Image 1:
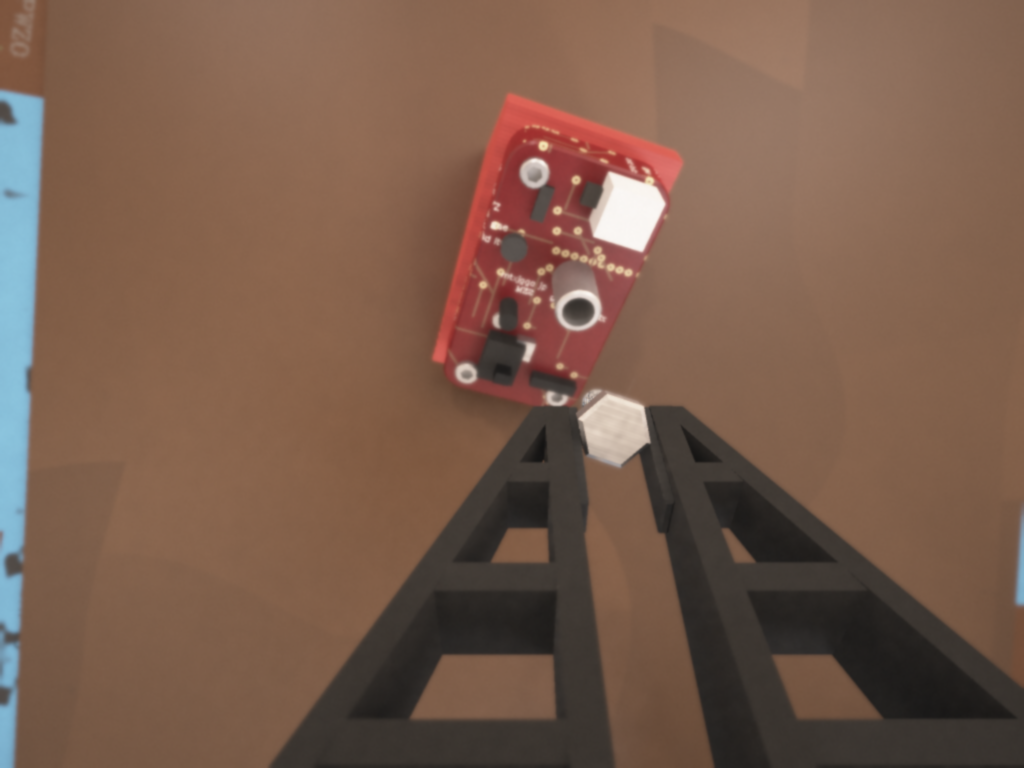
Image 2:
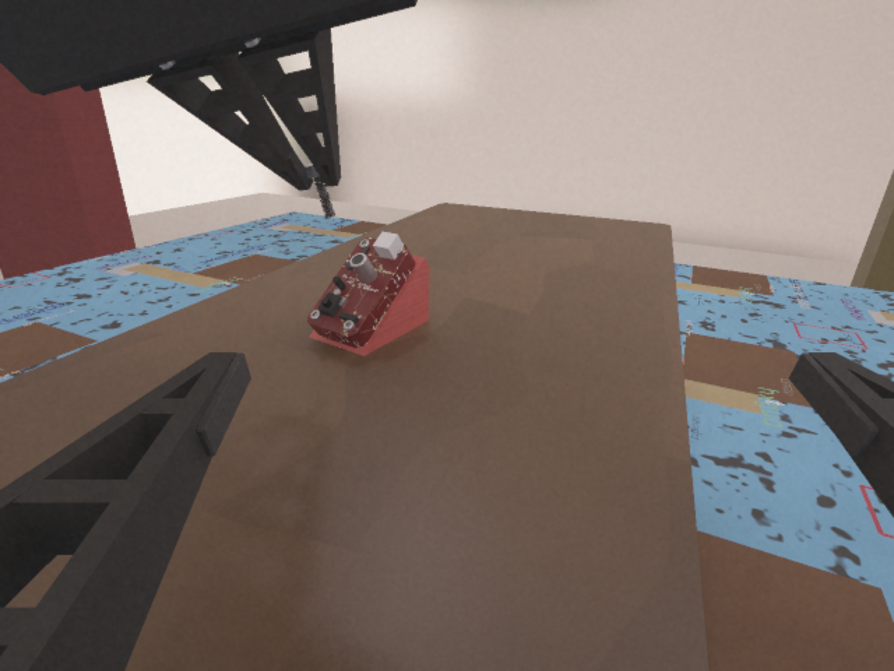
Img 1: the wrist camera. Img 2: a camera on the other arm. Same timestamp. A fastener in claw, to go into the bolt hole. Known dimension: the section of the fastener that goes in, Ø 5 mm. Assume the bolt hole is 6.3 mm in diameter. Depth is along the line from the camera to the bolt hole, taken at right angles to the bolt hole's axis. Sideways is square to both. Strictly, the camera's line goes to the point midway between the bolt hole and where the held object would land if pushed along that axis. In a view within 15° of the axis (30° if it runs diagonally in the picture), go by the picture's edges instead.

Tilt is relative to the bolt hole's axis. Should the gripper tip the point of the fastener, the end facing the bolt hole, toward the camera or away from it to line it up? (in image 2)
Away from it
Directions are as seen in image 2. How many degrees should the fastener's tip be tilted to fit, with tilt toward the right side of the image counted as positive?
17°
